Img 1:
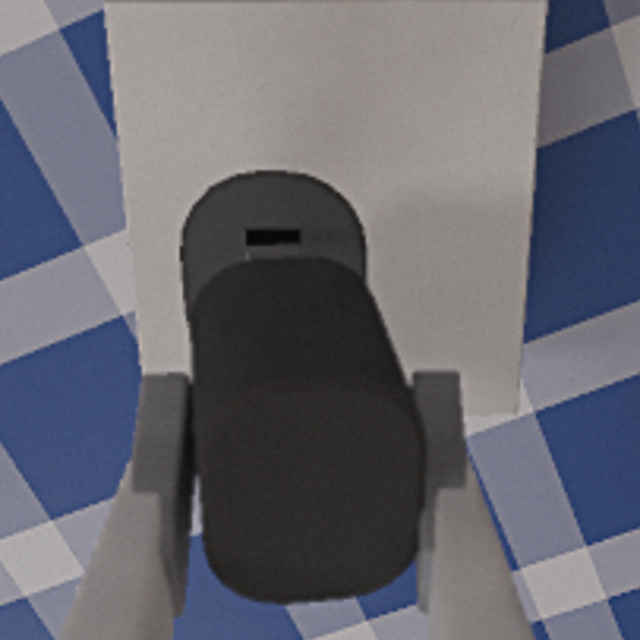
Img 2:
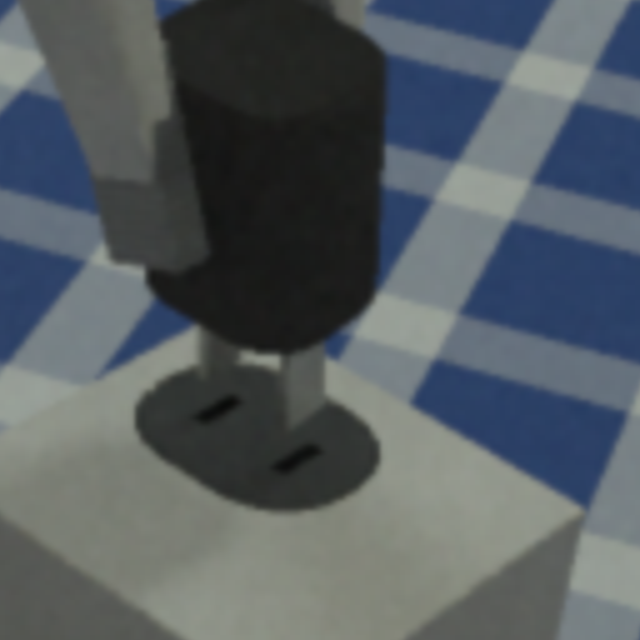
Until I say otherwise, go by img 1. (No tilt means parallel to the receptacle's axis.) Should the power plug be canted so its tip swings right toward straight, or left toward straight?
Right
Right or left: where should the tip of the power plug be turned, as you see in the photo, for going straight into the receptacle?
right
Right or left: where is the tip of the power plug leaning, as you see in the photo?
left
